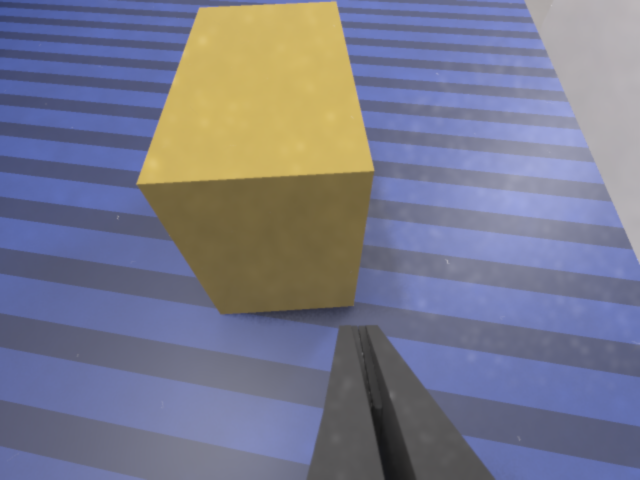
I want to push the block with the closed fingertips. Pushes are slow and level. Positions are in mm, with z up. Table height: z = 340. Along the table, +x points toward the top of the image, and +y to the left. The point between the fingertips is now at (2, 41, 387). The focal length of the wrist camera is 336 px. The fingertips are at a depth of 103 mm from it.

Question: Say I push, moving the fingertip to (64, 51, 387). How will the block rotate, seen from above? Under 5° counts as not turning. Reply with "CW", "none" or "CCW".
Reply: CCW
